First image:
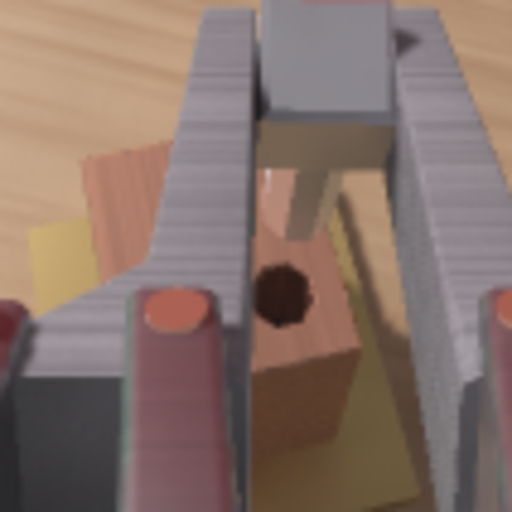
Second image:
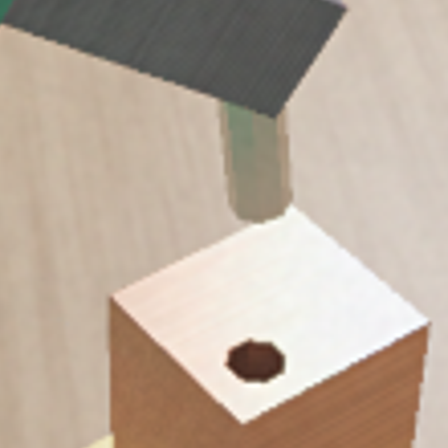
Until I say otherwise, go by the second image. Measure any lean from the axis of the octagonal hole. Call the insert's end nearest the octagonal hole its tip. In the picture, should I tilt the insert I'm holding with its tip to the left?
Yes
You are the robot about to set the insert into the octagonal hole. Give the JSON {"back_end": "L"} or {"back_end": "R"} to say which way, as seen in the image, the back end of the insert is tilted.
{"back_end": "L"}
